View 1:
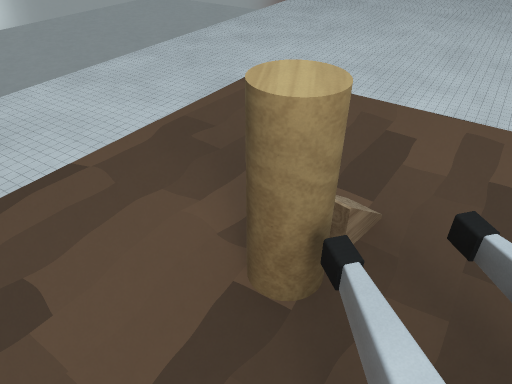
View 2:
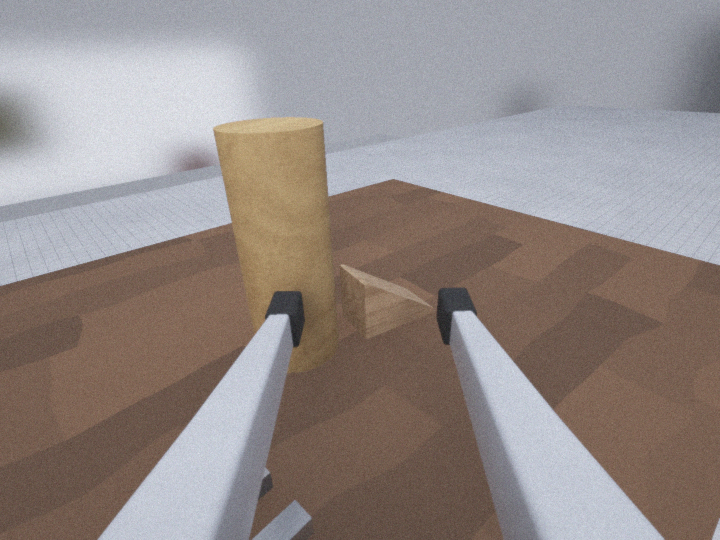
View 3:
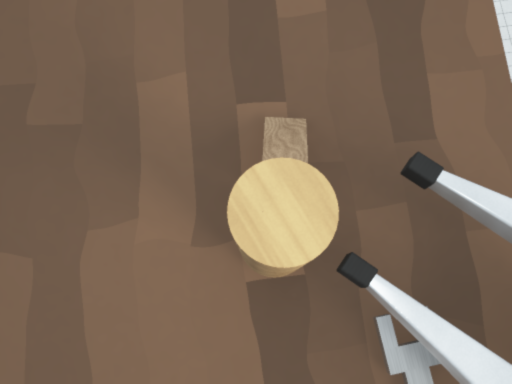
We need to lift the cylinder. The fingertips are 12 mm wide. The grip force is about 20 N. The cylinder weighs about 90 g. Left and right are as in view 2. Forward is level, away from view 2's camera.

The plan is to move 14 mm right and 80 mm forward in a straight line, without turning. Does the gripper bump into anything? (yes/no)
yes
